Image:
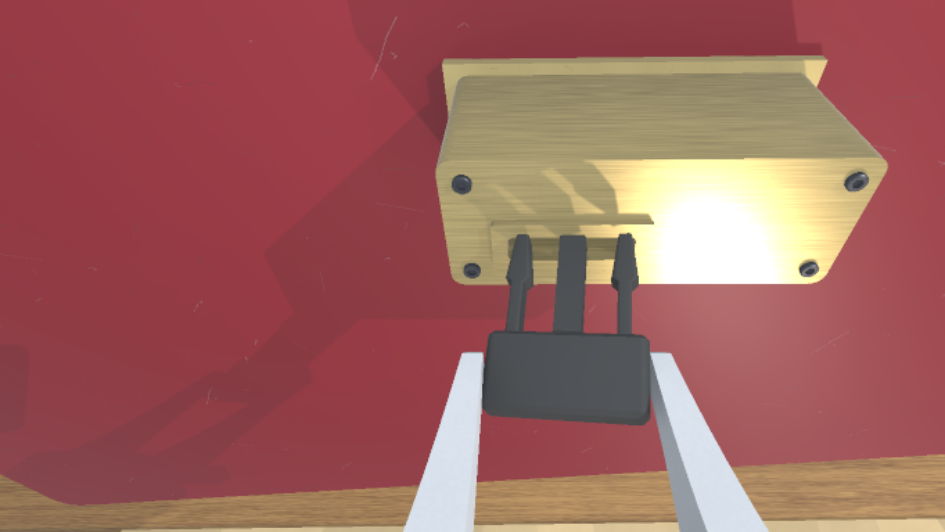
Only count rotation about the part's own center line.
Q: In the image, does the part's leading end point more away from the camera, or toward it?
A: away
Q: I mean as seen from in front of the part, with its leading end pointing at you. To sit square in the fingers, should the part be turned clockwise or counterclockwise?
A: counterclockwise
